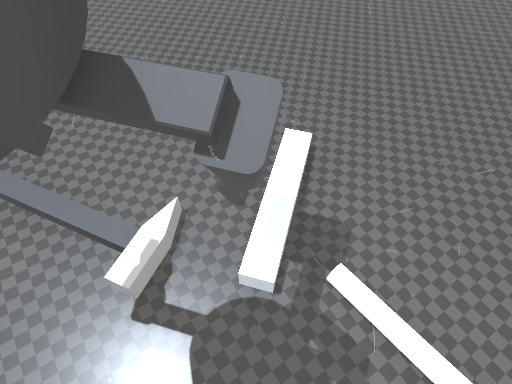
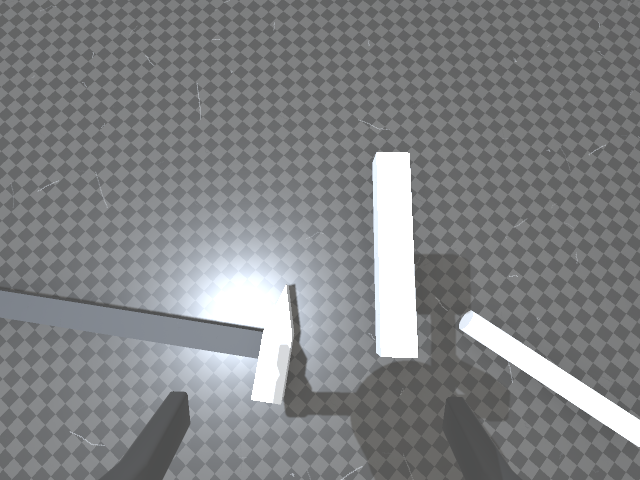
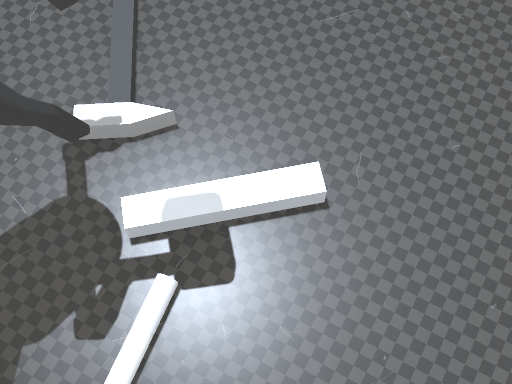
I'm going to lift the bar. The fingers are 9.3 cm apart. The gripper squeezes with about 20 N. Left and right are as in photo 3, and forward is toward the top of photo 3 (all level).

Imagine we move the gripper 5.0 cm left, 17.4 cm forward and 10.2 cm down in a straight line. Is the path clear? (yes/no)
yes
